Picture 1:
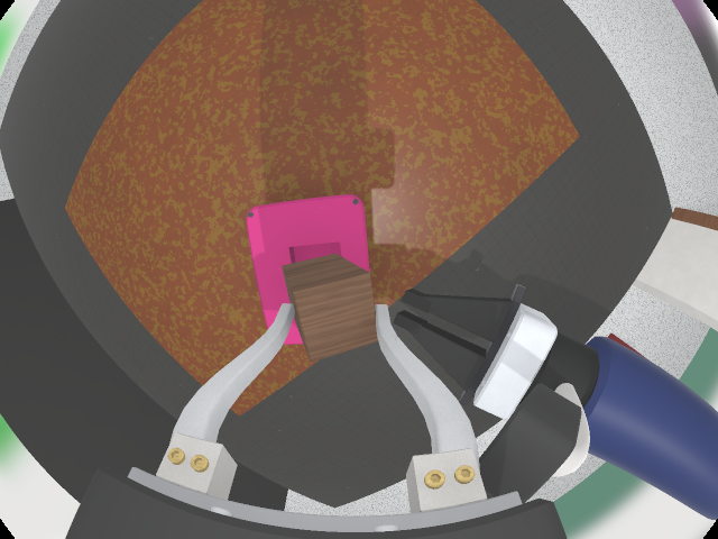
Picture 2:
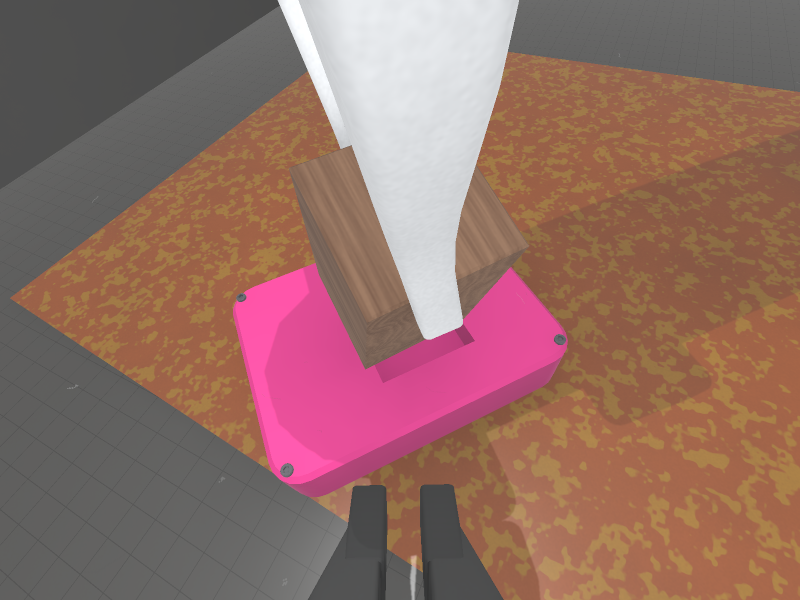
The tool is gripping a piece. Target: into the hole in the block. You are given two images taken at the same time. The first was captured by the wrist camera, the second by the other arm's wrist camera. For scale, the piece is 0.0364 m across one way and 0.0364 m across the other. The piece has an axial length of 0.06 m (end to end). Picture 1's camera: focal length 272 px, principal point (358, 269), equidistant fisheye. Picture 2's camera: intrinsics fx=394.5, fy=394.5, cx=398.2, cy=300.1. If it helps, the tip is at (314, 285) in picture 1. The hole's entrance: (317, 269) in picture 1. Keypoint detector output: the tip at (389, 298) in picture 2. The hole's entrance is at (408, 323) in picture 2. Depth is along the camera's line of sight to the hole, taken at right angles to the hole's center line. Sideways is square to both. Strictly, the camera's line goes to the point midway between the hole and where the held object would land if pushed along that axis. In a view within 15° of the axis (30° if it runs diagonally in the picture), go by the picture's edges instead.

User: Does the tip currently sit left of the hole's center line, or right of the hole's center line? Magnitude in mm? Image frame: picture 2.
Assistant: 5.3 mm left
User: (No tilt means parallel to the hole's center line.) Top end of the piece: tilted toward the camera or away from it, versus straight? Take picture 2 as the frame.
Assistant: Toward
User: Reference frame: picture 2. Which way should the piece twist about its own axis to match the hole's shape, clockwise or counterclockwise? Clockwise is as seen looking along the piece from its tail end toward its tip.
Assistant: clockwise
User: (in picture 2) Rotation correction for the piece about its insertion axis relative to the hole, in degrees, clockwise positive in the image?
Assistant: +3
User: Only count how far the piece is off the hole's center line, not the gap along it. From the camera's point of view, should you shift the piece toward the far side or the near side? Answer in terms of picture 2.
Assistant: The far side
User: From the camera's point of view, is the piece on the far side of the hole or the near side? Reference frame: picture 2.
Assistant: The near side
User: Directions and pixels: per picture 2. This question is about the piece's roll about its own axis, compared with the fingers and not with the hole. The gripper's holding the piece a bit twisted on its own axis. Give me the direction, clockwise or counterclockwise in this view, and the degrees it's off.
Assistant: Counterclockwise, 9°
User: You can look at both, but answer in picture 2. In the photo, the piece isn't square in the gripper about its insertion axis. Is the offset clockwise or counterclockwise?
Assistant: Counterclockwise
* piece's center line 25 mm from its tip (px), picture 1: (322, 297)
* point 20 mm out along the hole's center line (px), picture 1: (313, 278)
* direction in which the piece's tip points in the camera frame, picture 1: [-0.35, -0.21, 0.91]
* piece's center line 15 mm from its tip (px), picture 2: (392, 283)
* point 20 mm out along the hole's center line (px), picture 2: (404, 291)
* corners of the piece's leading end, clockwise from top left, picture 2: (321, 276), (410, 237), (458, 321), (366, 367)
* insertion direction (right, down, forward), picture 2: [0.09, 0.58, 0.81]
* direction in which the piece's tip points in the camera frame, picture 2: [-0.09, 0.31, 0.95]
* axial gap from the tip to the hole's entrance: 19.2 mm
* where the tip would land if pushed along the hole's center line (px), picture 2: (395, 328)
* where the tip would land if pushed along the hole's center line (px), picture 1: (317, 276)
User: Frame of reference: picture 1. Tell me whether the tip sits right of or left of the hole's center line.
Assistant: right
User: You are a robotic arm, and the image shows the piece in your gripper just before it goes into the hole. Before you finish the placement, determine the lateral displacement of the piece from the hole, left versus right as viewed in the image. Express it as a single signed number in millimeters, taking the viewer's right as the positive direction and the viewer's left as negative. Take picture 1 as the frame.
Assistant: +2.6 mm
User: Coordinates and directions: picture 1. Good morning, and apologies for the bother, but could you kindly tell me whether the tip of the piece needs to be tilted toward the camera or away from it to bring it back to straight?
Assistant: Toward
